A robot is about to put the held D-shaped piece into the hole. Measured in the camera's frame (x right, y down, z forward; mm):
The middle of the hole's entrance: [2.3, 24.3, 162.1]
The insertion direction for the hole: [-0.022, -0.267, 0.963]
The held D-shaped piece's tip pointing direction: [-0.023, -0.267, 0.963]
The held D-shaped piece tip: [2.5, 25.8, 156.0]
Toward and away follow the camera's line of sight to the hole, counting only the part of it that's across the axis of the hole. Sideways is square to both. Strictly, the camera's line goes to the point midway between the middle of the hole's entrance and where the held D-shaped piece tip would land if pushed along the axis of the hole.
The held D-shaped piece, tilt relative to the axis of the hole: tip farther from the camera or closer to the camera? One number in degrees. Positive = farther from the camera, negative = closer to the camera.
0
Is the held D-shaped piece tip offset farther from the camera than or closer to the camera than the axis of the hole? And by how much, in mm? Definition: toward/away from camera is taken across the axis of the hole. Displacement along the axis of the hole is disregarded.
closer, 0.2 mm
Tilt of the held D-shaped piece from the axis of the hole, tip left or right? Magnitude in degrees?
0°
